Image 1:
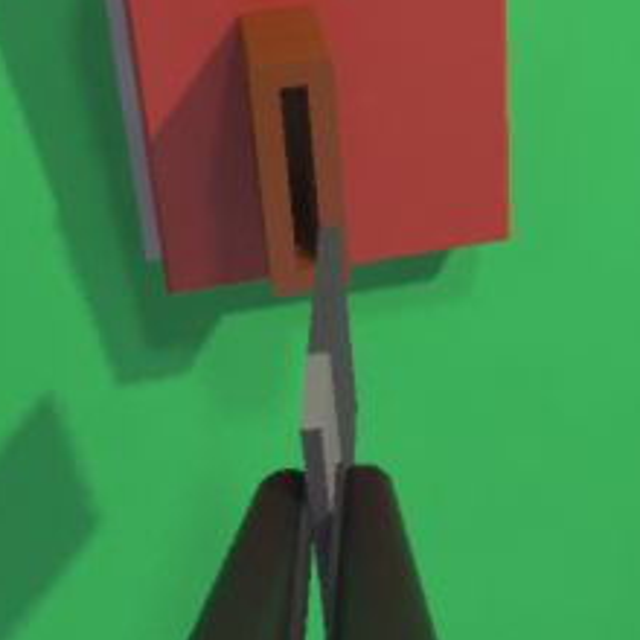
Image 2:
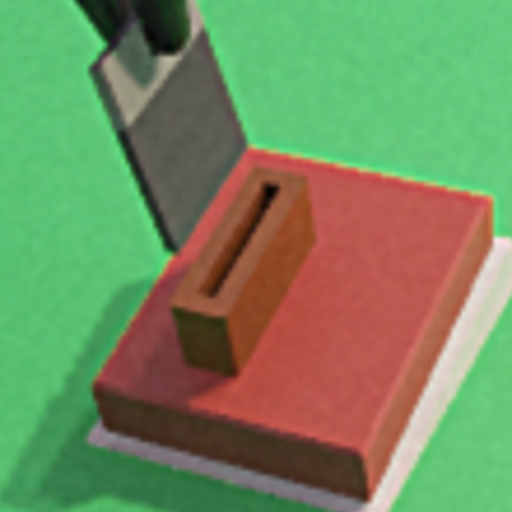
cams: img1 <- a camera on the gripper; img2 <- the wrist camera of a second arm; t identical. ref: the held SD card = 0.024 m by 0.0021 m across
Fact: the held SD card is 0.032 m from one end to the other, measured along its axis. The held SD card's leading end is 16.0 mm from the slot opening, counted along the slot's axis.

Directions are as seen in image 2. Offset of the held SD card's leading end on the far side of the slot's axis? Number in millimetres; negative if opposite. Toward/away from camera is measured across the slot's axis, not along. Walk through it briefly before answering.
Image 2: leading end at [209, 199], slot at [240, 238]
Image 1: leading end at [339, 317], slot at [302, 181]
Let g be the gap along the axis, d the offset away from image 2's camera, and s the offset to the right in image 2
s ≈ -3.3 mm
In image 2 it looks 6.3 mm out along the axis: 0.72 g + 0.7 d + 0.01 s = 6.3
In image 1 it looks 15.4 mm out along the axis: 0.54 g - 0.76 d - 0.37 s = 15.4
Solving: g = 15.9 mm, d = -7.3 mm
Answer: -7.3
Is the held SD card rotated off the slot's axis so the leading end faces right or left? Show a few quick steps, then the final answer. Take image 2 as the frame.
Leading end at [209, 199]
20 mm back along its center line: [164, 86]
If it were straight, that would be at [187, 92]
The difference has a component of 21.8 px left
At about 7.42 px/mm, that's 21.8 / 7.42 = 2.9 mm
Its tail end leans asin(2.9 / 20) = 8° that way, so its leading end points right
Answer: right
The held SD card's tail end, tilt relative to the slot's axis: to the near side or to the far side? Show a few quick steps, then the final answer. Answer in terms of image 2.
Leading end at [209, 199]
20 mm back along its center line: [164, 86]
If it were straight, that would be at [187, 92]
The difference has a component of 12.0 px to the far side
At about 4.63 px/mm, that's 12.0 / 4.63 = 2.6 mm
Its tail end leans asin(2.6 / 20) = 7° that way, so its leading end points to the near side
Answer: far side
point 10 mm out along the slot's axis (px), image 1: [314, 228]
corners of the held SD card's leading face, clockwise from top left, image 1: [319, 225], [339, 224], [357, 404], [338, 405]
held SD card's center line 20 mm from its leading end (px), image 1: [330, 441]
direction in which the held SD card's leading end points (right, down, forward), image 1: [-0.05, -0.43, 0.90]
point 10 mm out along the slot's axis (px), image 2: [230, 190]
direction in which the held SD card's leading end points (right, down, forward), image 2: [0.23, 0.70, 0.68]
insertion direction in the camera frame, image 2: [0.05, 0.65, 0.76]
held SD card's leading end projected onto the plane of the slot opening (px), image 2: [225, 276]
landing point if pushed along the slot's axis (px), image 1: [318, 236]
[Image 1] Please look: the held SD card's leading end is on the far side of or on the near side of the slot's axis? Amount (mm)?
8.1 mm to the far side
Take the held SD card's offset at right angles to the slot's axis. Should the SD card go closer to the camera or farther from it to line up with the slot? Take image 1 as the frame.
Closer
